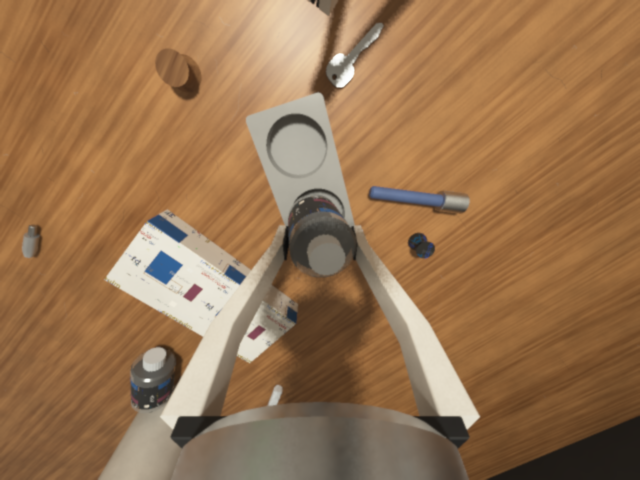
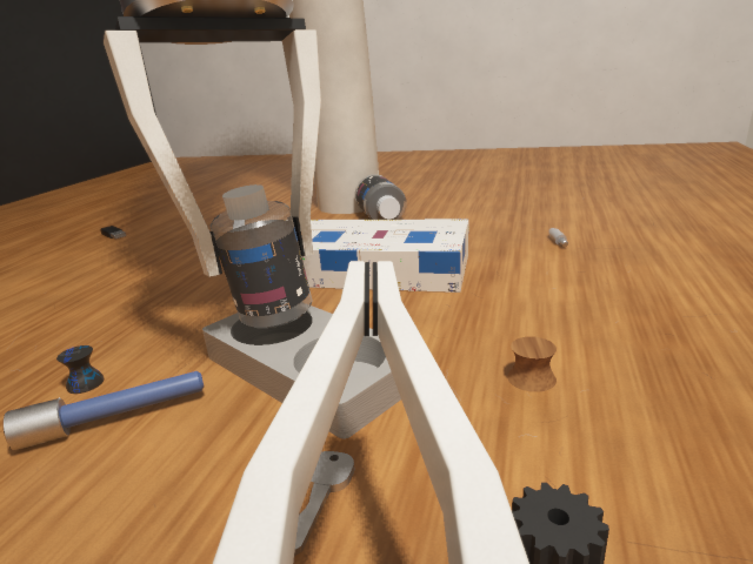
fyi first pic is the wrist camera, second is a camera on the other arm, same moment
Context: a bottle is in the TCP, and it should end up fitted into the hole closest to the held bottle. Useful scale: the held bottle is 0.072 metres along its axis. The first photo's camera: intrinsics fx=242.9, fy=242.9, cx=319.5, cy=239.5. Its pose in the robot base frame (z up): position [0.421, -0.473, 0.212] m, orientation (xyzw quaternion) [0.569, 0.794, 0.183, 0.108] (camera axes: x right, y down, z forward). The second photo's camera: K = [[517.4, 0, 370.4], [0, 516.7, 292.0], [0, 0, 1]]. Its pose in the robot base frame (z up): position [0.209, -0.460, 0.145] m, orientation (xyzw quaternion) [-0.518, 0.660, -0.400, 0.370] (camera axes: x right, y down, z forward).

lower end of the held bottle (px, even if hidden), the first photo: (313, 218)
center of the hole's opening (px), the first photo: (318, 215)
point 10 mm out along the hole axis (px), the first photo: (318, 219)
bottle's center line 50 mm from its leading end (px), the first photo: (321, 243)
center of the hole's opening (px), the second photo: (271, 324)
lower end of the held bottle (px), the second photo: (276, 310)
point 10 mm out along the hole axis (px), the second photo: (269, 309)
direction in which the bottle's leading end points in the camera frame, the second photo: [0.16, 0.88, 0.45]
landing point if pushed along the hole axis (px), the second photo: (278, 322)
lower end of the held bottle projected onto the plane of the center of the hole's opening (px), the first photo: (313, 215)

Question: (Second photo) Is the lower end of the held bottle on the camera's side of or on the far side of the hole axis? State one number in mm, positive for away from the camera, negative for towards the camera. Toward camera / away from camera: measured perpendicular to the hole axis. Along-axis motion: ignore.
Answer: 1.3

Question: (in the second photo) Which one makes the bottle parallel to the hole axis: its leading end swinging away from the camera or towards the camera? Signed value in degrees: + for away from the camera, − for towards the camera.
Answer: -2

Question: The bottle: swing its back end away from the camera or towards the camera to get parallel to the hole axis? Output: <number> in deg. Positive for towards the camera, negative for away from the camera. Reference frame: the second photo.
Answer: -2

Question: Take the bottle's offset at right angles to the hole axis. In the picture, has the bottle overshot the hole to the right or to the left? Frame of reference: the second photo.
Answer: It has overshot to the right.

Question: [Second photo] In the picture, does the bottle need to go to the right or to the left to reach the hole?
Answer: It needs to go to the left.

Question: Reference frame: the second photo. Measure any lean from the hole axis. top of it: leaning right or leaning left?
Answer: left

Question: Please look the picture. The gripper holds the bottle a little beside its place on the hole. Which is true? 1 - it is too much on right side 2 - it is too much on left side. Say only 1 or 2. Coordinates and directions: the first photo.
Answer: 2

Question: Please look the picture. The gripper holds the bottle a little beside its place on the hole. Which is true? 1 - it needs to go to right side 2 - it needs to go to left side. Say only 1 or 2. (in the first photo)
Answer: 1
